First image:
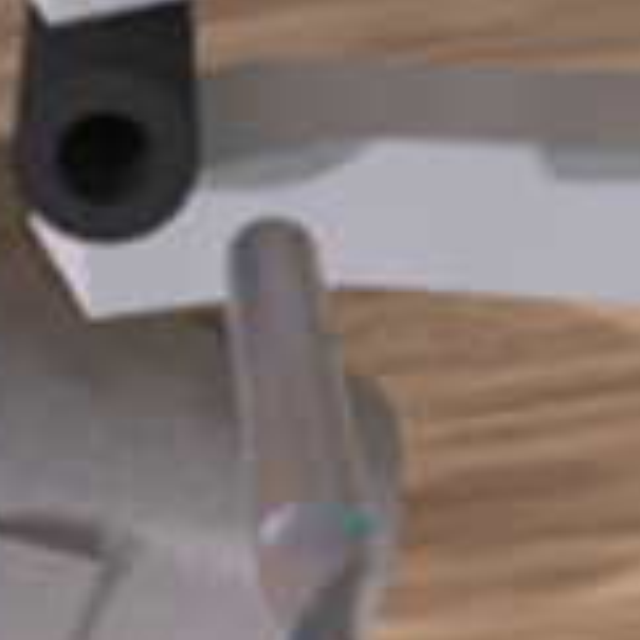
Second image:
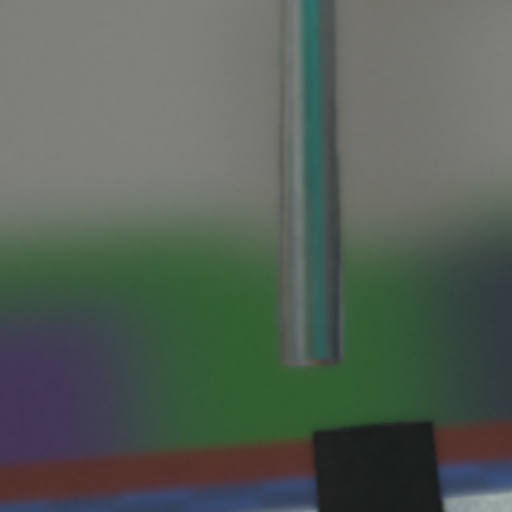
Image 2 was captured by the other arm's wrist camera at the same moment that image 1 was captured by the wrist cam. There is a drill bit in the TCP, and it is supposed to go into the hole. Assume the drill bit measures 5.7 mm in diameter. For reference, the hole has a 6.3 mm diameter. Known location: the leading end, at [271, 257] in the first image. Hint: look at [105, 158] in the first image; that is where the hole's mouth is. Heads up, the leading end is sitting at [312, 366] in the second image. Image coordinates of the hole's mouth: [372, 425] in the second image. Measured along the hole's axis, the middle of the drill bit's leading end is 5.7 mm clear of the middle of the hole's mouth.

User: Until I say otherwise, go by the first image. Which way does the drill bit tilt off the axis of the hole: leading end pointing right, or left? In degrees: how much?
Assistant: Left, 1 degree
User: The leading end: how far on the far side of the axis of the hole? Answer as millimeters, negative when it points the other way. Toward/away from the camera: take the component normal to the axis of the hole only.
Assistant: 4
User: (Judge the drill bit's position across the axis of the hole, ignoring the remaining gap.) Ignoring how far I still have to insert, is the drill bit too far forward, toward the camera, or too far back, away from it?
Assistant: It's too far back.
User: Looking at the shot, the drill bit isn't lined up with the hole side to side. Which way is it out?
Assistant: Right
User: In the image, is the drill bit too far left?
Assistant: No
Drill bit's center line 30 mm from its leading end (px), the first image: [308, 502]
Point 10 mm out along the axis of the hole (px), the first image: [102, 233]
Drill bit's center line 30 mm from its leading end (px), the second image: [307, 36]
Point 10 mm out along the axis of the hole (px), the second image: [362, 317]
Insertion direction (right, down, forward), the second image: [0.09, 0.96, -0.26]
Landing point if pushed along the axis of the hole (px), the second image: [317, 434]
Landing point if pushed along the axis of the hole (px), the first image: [266, 214]
